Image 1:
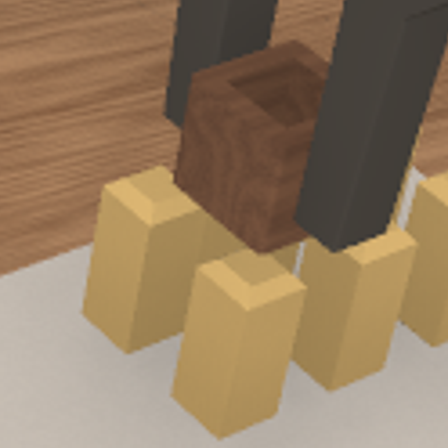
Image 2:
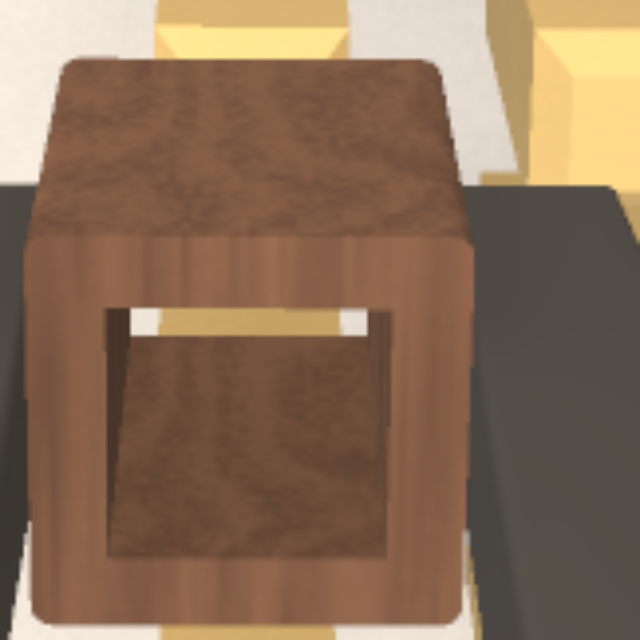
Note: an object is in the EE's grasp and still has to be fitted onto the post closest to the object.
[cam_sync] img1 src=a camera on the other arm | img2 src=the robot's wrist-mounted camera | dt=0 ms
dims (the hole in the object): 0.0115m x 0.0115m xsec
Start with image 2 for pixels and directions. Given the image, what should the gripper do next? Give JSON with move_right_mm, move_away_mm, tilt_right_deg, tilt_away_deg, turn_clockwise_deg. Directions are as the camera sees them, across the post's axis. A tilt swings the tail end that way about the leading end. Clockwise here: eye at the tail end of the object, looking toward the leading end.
{"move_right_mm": 0.0, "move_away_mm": 0.4, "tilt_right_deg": 0, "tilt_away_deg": 0, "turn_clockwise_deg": 0}
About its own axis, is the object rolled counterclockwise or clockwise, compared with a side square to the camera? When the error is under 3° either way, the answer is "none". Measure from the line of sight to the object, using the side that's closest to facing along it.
none
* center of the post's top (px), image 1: x=254, y=265
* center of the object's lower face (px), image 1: x=266, y=200
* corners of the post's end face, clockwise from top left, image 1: x=219, y=259, x=256, y=244, x=289, y=271, x=251, y=286
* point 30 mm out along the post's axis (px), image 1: x=296, y=74
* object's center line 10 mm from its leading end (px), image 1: x=280, y=136
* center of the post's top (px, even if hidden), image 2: x=251, y=133
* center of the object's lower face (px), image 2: x=250, y=228
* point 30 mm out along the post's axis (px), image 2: x=248, y=483
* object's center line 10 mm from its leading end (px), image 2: x=249, y=344
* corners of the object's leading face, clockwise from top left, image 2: x=60, y=55, x=441, y=57, x=431, y=394, x=65, y=393
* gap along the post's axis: 10.8 mm
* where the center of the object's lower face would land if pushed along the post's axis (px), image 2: x=250, y=125
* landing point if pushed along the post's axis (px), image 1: x=252, y=266
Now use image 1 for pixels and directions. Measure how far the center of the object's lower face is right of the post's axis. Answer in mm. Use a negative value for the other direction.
-0.3
